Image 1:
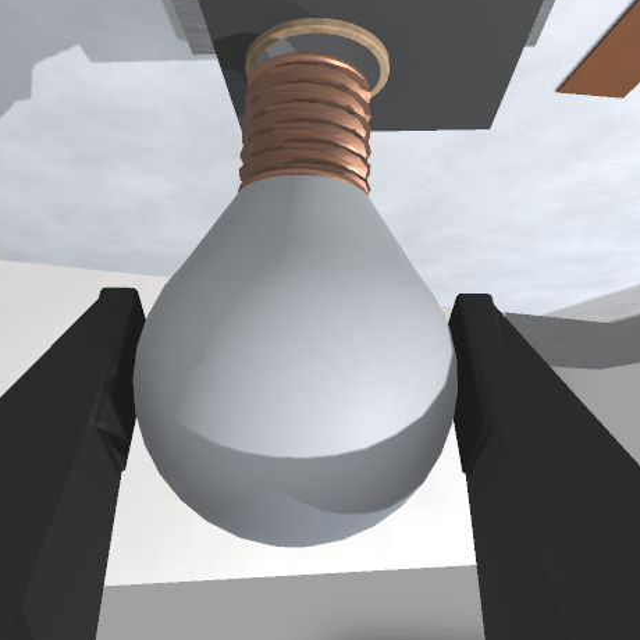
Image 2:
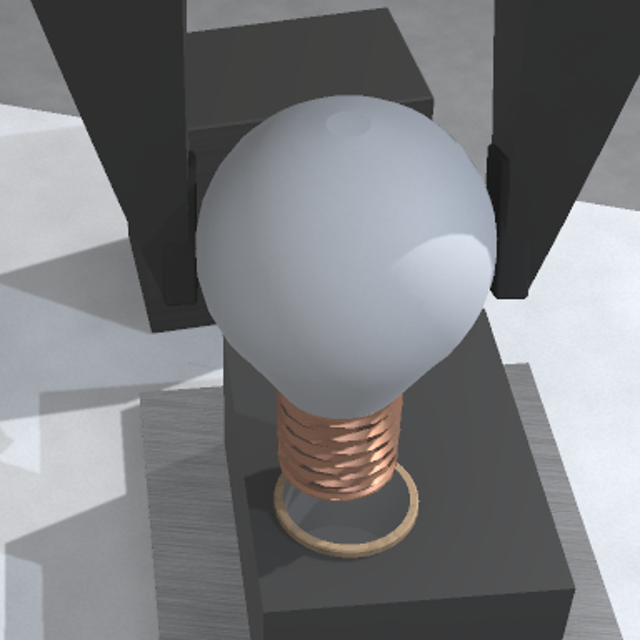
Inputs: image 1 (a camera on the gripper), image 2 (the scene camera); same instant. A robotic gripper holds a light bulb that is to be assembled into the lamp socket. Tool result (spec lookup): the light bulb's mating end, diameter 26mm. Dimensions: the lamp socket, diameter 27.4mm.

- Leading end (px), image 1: (308, 87)
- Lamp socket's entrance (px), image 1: (317, 74)
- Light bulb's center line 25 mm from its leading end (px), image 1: (304, 199)
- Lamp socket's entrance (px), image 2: (346, 496)
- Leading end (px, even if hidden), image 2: (337, 460)
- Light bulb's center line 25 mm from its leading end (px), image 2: (339, 376)
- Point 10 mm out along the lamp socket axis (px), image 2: (348, 464)
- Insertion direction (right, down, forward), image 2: [0.05, 0.69, 0.73]
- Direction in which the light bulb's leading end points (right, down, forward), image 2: [0.07, 0.69, 0.73]
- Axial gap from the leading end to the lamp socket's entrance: 6.4 mm
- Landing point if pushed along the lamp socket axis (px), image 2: (335, 480)
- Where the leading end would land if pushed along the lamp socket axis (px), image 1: (308, 61)

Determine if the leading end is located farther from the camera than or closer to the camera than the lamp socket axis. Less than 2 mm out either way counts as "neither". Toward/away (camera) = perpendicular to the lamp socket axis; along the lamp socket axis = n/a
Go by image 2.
Farther

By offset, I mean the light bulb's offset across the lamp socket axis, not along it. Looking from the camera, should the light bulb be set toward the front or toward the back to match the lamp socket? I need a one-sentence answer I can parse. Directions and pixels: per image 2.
It should be set toward the front.

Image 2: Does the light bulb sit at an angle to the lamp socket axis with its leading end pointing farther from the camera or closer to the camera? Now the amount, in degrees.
0°

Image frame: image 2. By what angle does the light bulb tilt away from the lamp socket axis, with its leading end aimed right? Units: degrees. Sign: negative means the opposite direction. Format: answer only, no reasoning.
+1
